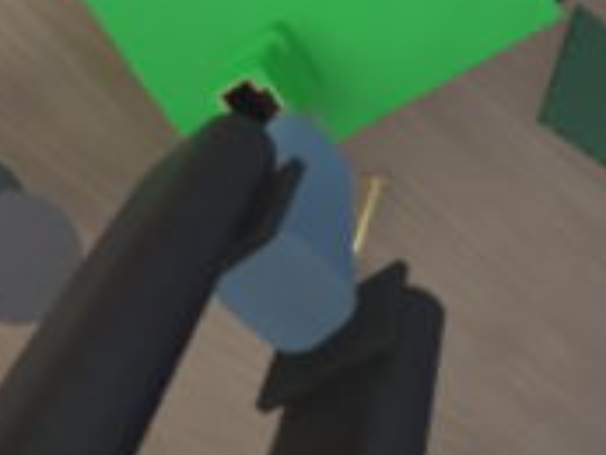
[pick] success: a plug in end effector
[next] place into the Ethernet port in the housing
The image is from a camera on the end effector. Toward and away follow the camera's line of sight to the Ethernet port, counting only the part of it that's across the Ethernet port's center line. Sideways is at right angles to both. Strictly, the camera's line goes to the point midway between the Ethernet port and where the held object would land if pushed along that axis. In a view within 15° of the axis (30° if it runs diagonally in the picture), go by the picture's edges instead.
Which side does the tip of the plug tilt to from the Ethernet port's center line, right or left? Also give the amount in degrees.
Left, 3.8°
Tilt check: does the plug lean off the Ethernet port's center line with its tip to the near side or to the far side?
Far side
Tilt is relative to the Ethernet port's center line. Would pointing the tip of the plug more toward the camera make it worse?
No
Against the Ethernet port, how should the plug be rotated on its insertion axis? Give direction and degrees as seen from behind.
Clockwise 9.2°
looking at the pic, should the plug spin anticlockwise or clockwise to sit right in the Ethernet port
clockwise
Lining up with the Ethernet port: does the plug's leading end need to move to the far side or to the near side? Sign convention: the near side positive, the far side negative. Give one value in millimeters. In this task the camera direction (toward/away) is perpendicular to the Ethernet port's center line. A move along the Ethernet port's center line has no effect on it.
-6.1
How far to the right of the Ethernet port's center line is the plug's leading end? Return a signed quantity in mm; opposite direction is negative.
+10.5
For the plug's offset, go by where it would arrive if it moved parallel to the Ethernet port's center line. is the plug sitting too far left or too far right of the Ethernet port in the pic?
too far right
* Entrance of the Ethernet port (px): (251, 111)
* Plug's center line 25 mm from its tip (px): (294, 189)
